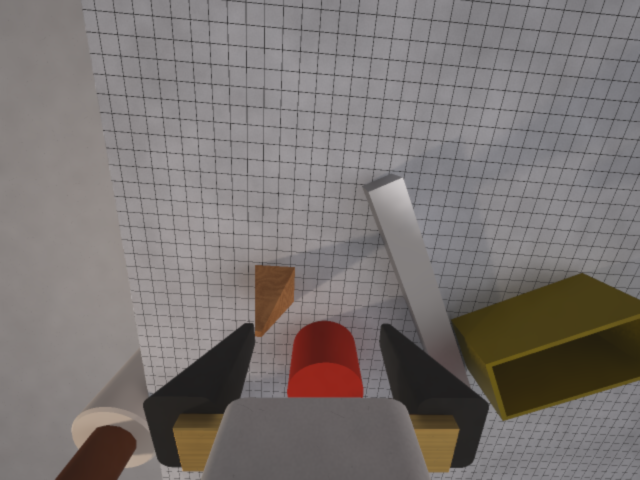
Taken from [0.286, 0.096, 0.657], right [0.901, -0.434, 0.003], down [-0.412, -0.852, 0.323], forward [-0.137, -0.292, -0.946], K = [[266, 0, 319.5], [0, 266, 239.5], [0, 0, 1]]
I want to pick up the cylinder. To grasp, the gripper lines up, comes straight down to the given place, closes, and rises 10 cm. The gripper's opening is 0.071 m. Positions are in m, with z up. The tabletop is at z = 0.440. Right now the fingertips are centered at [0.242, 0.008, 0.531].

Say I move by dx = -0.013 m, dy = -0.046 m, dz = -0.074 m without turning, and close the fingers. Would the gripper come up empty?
Yes.

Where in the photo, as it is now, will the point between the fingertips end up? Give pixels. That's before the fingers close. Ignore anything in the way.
[327, 322]
